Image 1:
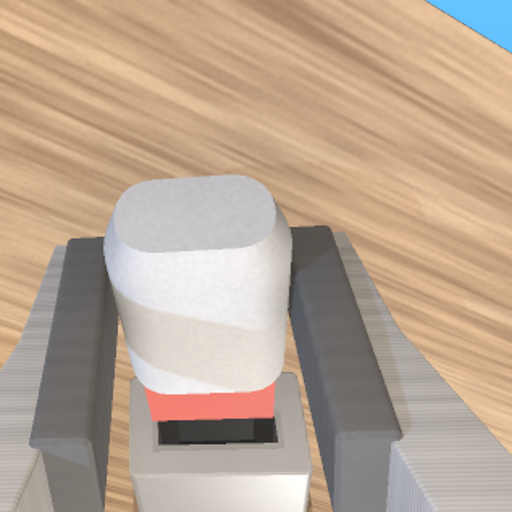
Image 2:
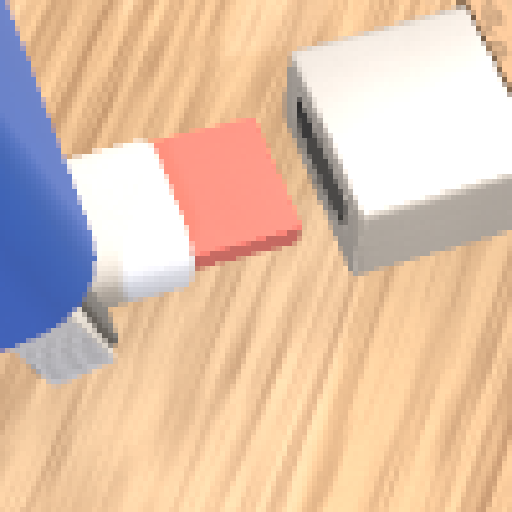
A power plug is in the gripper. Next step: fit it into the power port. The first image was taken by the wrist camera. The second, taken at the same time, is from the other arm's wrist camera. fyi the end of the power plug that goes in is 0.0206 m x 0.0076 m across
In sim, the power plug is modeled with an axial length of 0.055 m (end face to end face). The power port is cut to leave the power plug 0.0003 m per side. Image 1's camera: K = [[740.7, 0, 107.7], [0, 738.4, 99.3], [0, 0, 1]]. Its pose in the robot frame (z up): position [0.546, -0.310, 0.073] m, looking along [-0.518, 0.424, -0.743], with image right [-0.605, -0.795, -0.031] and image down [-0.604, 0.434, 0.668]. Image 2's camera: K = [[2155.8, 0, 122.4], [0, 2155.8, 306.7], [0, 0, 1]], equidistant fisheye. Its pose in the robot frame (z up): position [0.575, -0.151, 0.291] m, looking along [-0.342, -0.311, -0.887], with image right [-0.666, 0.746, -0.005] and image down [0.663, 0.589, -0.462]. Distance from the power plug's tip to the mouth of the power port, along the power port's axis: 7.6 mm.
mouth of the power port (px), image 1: [216, 421]
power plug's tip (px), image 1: [210, 397]
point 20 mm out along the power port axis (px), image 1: [212, 366]
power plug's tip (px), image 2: [275, 184]
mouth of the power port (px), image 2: [321, 164]
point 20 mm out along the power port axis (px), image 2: [196, 199]
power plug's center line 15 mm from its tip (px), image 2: [182, 208]
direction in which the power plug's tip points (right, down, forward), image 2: [0.95, -0.26, 0.20]
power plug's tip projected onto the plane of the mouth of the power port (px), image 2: [322, 170]
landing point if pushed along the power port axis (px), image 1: [212, 417]
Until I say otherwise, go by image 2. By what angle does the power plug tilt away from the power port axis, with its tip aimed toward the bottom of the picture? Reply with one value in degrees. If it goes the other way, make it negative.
+1.2
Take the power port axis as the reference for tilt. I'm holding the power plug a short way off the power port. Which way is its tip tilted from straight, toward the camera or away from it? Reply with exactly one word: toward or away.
away
